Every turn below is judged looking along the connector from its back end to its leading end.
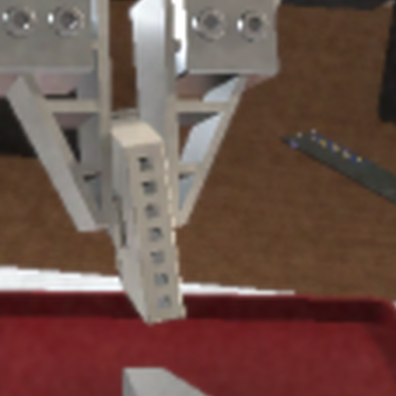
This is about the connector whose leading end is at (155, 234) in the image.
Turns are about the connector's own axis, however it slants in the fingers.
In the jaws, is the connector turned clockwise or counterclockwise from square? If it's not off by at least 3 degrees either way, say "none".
Clockwise
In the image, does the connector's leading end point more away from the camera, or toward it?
Toward
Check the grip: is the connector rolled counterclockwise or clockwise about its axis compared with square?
Clockwise
